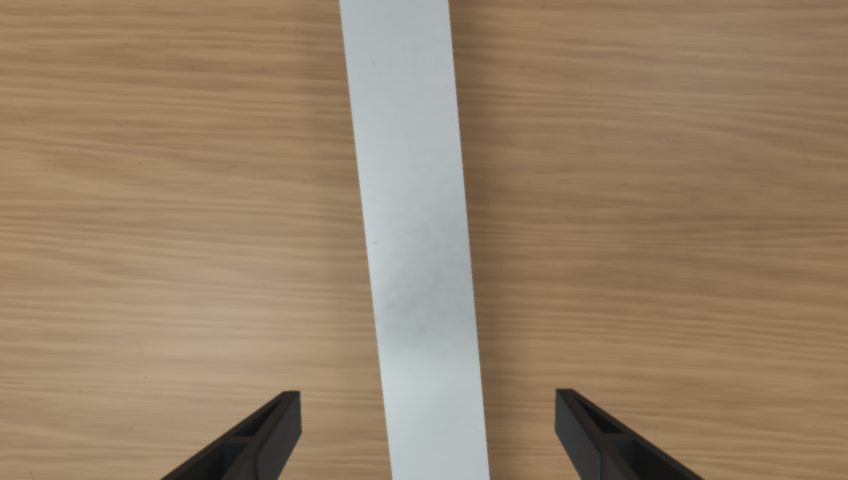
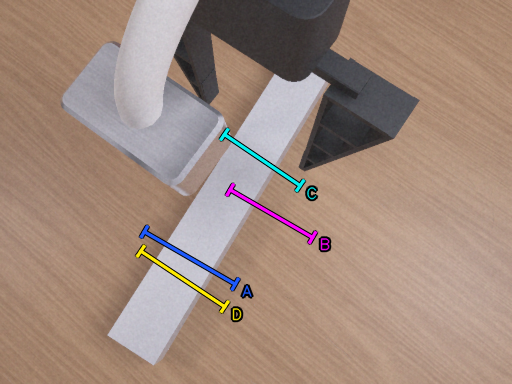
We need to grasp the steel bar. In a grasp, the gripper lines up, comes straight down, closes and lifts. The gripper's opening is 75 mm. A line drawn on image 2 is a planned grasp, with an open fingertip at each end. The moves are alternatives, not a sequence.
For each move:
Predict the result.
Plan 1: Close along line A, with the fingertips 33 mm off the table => The fingers miss it, and close on air.
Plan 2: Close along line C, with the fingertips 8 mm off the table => It swings in the fingers, since they grip too far from its center of mass.
